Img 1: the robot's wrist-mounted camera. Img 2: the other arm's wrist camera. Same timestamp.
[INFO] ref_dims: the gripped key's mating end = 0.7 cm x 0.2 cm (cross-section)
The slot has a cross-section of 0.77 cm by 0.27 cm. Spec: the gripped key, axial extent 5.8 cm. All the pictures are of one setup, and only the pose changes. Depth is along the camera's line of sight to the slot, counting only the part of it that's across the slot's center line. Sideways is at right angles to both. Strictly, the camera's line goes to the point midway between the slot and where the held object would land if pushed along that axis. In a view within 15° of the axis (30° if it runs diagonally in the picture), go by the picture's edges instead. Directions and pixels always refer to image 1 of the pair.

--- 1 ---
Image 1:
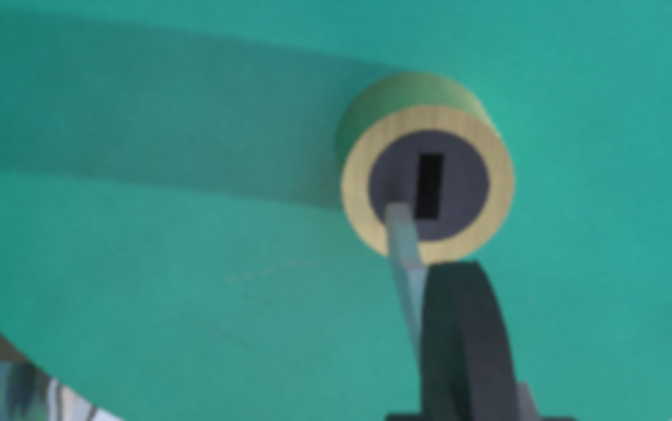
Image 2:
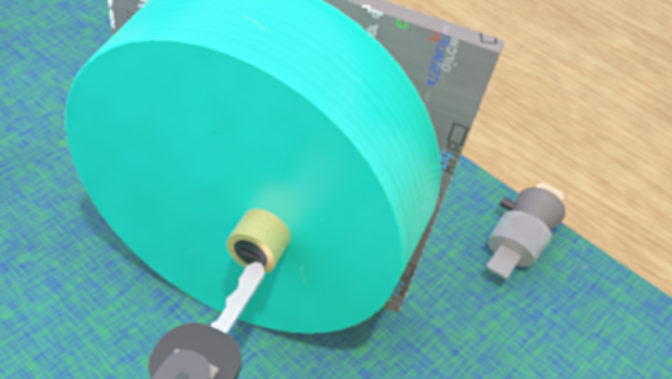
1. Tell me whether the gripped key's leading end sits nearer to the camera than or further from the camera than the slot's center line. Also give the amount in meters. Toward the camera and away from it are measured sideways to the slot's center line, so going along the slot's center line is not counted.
0.002 m further
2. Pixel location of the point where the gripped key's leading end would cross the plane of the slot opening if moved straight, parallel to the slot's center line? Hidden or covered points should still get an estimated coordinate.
(394, 217)

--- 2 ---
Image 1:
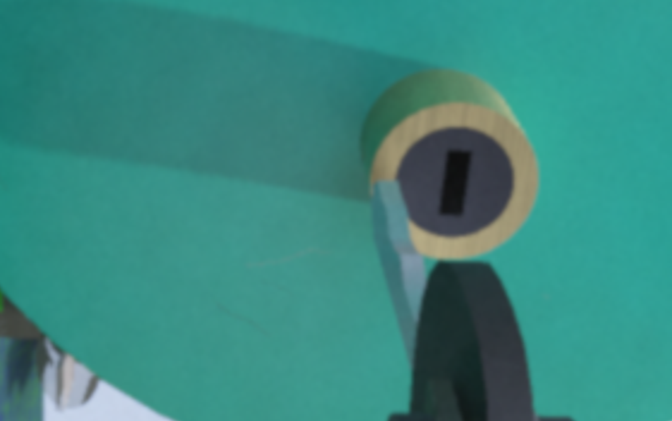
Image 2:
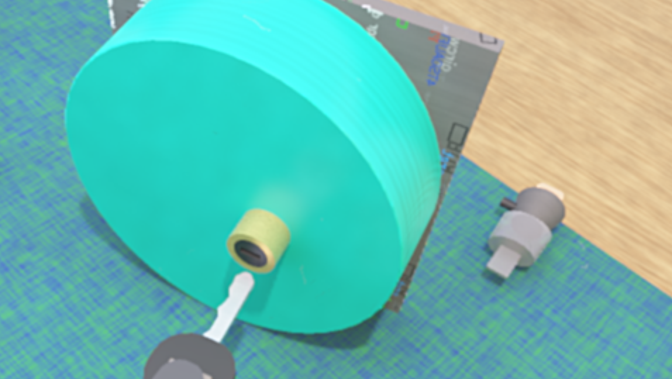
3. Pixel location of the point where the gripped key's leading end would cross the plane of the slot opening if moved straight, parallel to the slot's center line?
(378, 184)

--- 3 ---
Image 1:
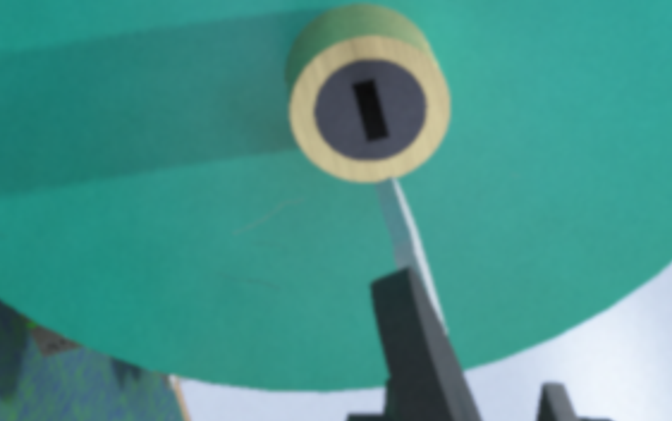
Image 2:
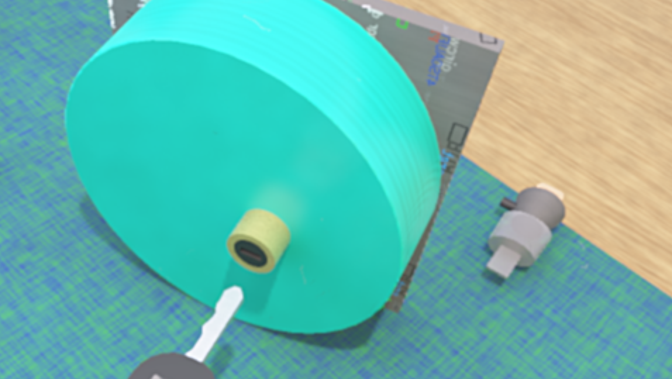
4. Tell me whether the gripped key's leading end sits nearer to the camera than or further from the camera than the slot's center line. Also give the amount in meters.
0.003 m further
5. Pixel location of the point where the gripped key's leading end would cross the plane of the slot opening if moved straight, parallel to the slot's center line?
(374, 134)
